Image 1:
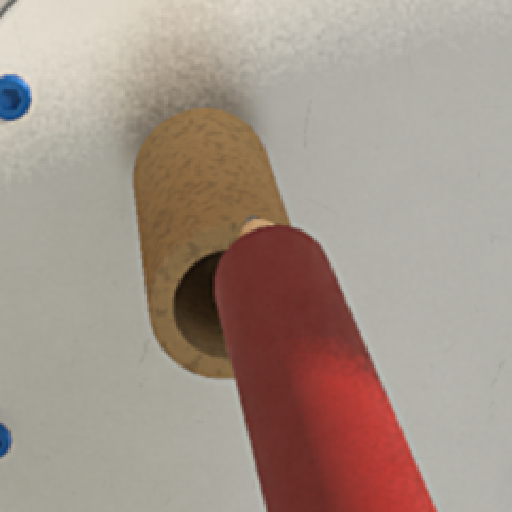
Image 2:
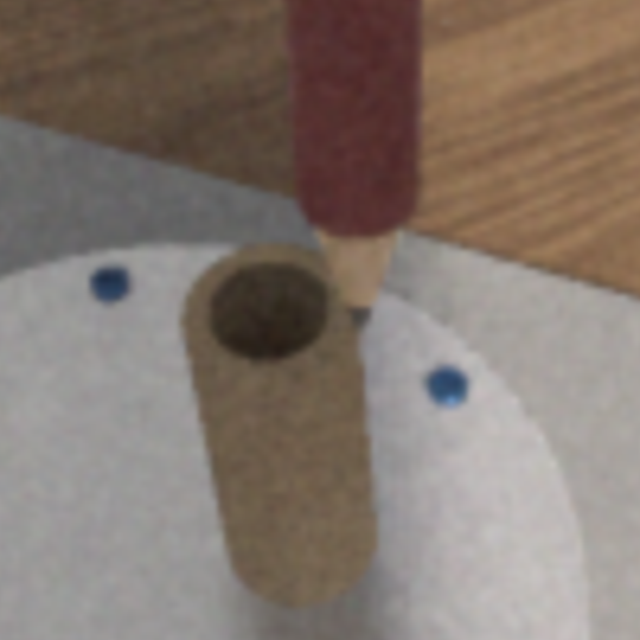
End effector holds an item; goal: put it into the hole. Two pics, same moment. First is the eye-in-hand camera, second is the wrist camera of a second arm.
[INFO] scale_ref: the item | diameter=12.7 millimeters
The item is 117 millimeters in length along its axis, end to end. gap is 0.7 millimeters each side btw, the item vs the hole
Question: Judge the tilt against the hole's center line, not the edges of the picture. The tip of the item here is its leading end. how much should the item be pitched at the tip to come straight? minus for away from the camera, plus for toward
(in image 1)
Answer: +2°
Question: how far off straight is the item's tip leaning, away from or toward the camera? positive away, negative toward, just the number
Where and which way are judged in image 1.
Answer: +2°
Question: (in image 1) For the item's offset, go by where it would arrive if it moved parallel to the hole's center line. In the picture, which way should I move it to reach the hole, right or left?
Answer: left
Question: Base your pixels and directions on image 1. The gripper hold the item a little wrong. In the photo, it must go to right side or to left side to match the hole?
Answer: Left side
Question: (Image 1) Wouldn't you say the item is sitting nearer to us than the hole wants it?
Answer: Yes
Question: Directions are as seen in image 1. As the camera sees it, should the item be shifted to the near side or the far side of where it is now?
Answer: the far side
